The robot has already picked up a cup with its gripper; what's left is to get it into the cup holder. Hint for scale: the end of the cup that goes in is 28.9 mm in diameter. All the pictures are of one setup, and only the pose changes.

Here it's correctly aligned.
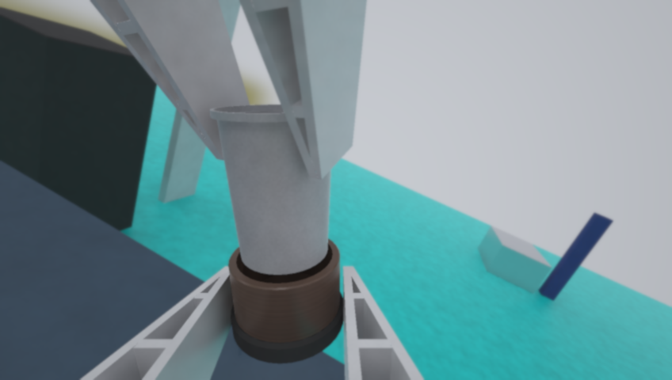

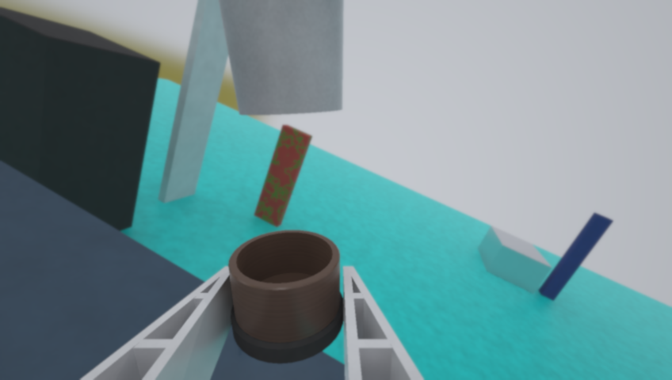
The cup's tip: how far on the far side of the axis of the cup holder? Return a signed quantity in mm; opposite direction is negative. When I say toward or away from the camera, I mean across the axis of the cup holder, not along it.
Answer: -2.6
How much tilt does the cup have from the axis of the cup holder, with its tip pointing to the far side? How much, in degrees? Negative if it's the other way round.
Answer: -2
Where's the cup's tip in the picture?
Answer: (291, 111)

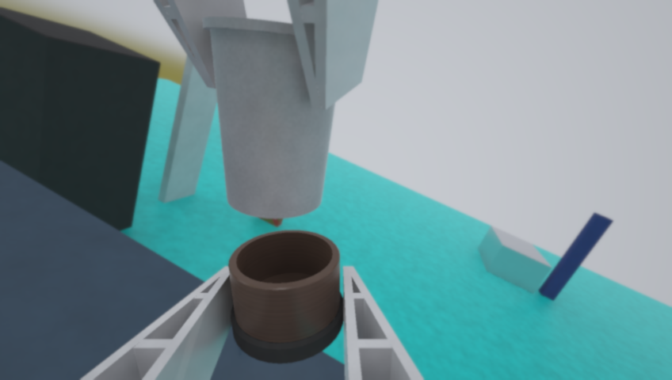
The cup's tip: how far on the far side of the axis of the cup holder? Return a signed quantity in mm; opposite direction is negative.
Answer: -1.4
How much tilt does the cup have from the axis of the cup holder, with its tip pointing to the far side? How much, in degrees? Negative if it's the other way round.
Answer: 4
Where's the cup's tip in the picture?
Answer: (275, 196)
